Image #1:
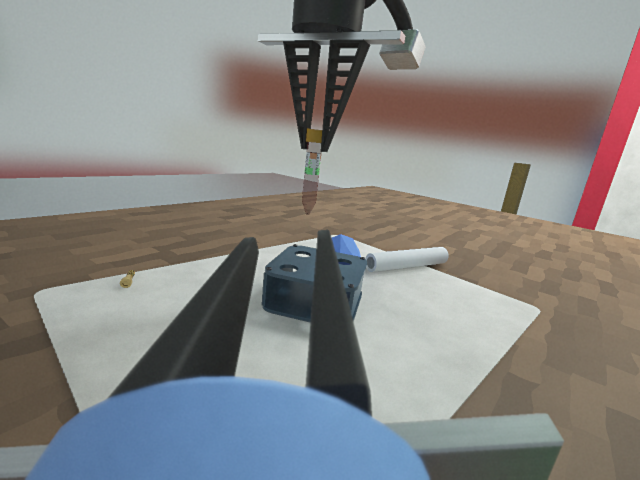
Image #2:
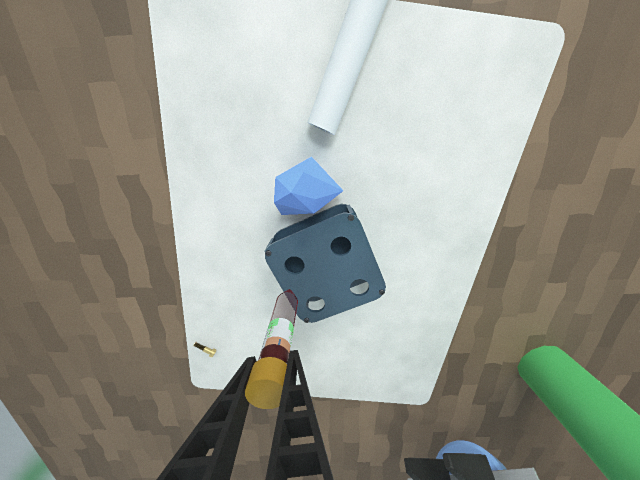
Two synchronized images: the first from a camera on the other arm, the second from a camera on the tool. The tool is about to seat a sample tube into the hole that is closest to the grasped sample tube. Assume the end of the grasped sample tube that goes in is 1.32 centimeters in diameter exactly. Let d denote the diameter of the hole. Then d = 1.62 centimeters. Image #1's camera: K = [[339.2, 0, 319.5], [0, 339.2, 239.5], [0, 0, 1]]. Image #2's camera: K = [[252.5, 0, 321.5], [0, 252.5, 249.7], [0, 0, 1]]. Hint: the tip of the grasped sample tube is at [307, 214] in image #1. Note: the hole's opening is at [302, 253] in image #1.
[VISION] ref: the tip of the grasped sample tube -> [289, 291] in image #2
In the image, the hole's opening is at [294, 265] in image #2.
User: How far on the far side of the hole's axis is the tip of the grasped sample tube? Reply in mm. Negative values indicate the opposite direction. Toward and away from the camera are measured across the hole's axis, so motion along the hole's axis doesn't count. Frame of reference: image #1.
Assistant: 0
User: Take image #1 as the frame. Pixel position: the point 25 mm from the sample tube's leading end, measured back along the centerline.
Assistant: [310, 187]
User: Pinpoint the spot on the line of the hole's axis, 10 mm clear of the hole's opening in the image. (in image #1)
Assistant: [303, 244]
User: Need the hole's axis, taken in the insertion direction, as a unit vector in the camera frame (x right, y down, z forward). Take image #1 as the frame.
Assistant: [-0.11, 0.95, 0.29]
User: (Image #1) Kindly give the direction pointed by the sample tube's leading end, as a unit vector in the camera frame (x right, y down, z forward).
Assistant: [-0.11, 0.95, 0.29]
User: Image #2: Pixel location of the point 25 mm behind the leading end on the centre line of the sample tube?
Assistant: [284, 314]
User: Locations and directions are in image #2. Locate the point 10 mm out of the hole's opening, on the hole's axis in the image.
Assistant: [293, 271]
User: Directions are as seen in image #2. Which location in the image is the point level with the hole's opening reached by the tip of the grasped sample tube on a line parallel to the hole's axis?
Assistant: [295, 265]
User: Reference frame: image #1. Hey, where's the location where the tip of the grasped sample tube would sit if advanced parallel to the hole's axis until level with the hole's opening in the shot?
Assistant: [303, 254]
